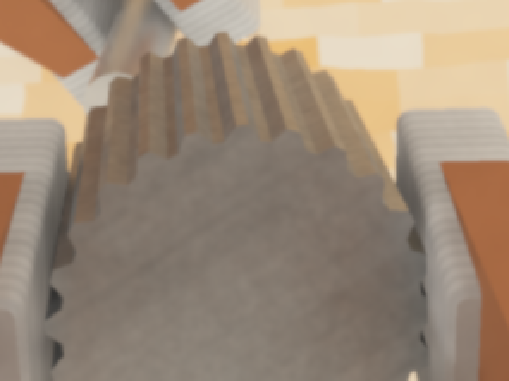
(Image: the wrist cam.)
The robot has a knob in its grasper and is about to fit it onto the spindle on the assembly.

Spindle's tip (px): (119, 106)
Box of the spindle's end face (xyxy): [83, 73, 155, 138]
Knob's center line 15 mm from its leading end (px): (234, 260)
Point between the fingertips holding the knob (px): (232, 201)
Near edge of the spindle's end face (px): (126, 74)
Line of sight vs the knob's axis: 24°
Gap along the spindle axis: 14.0 mm
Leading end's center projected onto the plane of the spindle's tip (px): (234, 104)
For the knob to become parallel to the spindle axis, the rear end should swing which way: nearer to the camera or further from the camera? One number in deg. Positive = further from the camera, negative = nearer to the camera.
13
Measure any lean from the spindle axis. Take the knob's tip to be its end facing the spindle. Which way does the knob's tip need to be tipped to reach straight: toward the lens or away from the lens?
Toward the lens, by 13°.
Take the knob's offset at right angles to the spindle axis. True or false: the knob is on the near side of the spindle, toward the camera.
True
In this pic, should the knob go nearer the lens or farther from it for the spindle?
Farther
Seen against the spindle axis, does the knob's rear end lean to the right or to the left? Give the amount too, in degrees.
6° right
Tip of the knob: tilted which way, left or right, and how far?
6° to the left
